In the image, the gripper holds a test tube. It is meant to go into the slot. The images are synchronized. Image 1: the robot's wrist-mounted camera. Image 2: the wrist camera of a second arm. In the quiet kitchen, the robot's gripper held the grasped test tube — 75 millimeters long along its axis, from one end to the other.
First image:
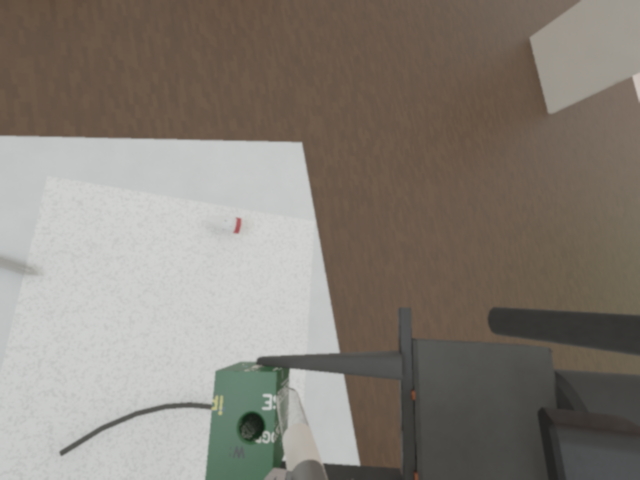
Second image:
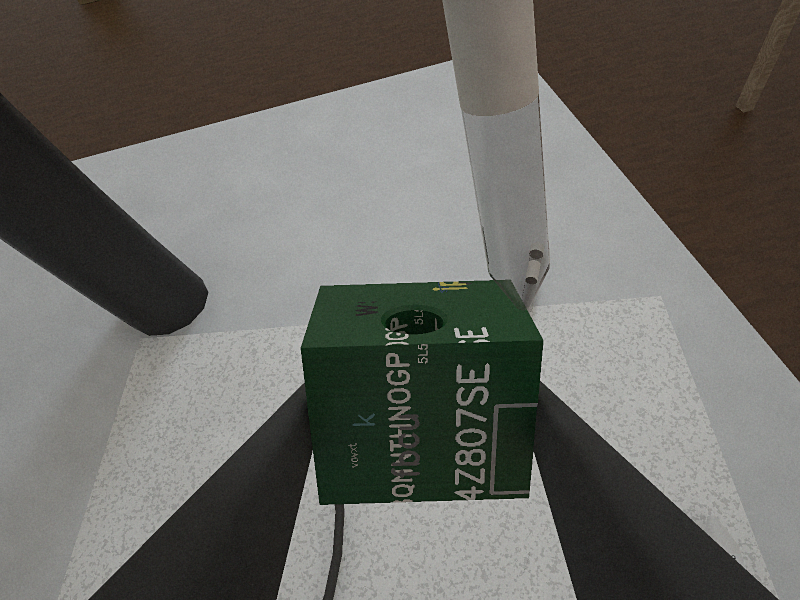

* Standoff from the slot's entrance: 10.7 mm
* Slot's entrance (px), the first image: [251, 427]
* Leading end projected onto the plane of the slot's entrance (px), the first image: [289, 385]
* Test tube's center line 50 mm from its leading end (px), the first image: [304, 464]
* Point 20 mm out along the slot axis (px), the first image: [237, 443]
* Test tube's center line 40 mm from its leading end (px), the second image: [496, 76]
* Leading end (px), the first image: [285, 390]
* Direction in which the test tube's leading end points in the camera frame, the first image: [-0.22, 0.05, 0.97]
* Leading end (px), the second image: [523, 305]
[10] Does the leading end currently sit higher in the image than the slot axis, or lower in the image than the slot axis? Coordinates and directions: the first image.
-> Higher
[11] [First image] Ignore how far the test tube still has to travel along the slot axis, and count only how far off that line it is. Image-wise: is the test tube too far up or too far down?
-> Too far up
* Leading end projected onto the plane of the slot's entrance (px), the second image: [519, 358]
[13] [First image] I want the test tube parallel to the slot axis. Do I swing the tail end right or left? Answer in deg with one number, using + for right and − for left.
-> -17
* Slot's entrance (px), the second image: [414, 318]
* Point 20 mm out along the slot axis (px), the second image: [412, 227]
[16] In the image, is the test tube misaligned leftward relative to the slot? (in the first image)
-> No
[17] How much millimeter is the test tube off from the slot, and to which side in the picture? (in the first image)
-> 18.0 mm to the right
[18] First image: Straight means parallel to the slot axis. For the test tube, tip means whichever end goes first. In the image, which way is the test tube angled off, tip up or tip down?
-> Tip up
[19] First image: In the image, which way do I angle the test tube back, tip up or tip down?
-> Tip down
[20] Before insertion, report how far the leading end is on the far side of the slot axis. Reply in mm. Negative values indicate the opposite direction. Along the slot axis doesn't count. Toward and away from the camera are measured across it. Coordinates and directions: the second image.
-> -15.2
